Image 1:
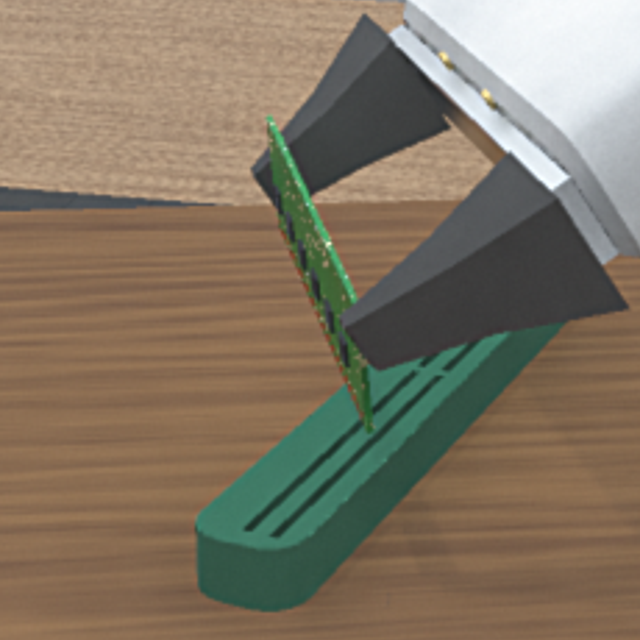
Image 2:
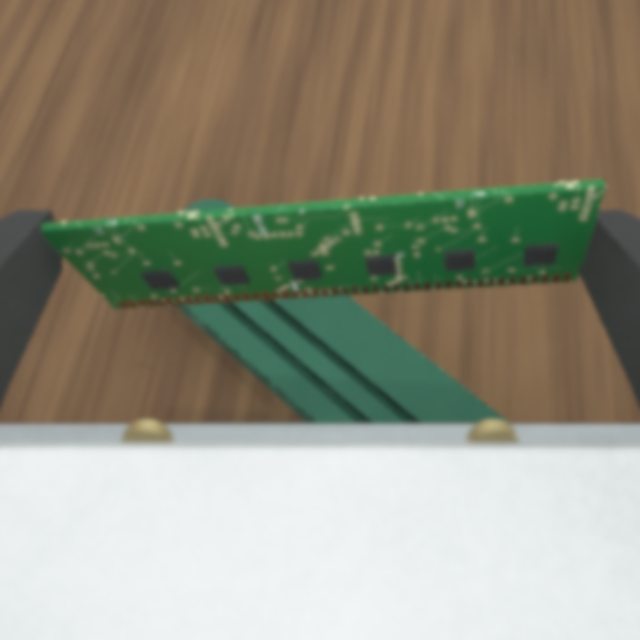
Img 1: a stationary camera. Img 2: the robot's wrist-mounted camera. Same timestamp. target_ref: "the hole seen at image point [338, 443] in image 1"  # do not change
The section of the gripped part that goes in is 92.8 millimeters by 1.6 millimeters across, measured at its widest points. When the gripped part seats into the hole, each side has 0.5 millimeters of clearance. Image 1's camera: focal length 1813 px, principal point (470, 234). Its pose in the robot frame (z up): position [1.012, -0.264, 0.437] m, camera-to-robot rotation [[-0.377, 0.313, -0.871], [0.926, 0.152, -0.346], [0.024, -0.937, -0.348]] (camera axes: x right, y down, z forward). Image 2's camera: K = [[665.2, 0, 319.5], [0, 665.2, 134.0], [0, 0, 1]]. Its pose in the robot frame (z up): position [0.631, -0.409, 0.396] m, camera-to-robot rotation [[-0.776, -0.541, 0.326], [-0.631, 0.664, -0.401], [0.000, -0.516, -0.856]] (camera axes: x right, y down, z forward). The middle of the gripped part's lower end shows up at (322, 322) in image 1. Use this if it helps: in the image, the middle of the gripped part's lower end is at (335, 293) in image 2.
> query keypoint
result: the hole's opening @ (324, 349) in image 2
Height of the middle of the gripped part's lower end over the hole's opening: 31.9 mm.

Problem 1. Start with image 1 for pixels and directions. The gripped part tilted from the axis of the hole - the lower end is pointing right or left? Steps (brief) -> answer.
Lower end at (322, 322)
30 mm back along its center line: (310, 214)
If it were straight, that would be at (321, 203)
The difference has a component of 11.1 px left
At about 4.34 px/mm, that's 11.1 / 4.34 = 2.6 mm
Its top leans asin(2.6 / 30) = 5° that way, so its lower end points right
Final answer: Right

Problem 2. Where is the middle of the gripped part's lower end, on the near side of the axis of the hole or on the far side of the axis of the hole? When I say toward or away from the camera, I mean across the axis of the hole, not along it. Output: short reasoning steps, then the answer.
Image 1: lower end at (322, 322), hole at (338, 443)
Image 2: lower end at (335, 293), hole at (324, 349)
Let g be the gap along the axis, d the offset away from image 1's camera, and s the offset to the right in image 1
s ≈ -3.9 mm
In image 1 it looks 28.9 mm out along the axis: 0.89 g + 0.45 d = 28.9
In image 2 it looks 1.7 mm across the axis (right is positive): 0.98 d - 0.19 s = 1.7
Solving: g = 32.0 mm, d = 1.0 mm
Final answer: Far side

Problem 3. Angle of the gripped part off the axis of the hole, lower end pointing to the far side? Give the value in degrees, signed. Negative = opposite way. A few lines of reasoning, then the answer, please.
If it were straight, the gripped part would be seen about 67° from end-on
It's seen about 56° from end-on
Its top leans 67 - 56 = 11° to the near side, so its lower end points to the far side
Final answer: 11

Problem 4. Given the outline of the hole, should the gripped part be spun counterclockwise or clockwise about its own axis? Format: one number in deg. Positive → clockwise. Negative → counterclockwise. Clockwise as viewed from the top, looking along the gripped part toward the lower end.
39

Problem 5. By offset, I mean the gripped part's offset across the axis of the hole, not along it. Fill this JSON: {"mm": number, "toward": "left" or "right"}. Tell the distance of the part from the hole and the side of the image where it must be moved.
{"mm": 3.9, "toward": "right"}

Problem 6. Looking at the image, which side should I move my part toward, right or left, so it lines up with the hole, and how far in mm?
Right, 3.9 mm

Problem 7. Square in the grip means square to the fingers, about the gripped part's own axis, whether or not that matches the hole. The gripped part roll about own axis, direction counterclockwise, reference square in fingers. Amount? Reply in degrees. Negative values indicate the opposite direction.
-1
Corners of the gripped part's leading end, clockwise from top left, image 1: (280, 233), (286, 232), (371, 426), (364, 428)
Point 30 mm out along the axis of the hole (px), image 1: (338, 330)
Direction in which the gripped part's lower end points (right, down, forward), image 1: [0.05, 0.85, 0.52]
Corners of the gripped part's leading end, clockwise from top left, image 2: (127, 302), (562, 275), (563, 283), (125, 309)
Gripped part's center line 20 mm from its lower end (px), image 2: (318, 244)
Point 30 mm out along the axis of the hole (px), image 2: (325, 313)
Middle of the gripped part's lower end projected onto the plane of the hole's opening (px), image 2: (332, 334)
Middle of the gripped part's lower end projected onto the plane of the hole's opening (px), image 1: (323, 442)
